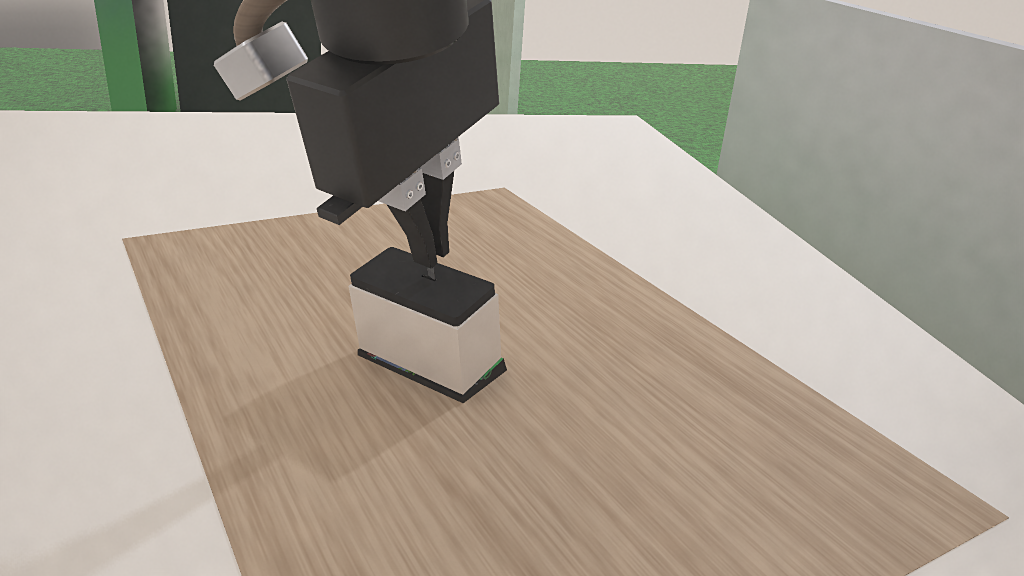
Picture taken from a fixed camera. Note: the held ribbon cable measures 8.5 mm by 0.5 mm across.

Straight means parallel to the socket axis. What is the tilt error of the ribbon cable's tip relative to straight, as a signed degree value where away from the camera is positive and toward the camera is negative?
-11°
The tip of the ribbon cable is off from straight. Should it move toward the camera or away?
away
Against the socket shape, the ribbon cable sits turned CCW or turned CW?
CW
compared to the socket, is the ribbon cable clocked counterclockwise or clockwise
clockwise
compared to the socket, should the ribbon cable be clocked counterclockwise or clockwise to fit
counterclockwise
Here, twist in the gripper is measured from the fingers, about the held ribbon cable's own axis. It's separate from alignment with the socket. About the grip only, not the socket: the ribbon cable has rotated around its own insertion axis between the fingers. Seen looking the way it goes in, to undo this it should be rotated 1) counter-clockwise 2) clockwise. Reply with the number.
1
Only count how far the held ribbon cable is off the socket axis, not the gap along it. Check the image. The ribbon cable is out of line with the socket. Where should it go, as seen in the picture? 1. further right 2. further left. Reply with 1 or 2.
2
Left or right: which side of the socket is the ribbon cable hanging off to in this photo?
right
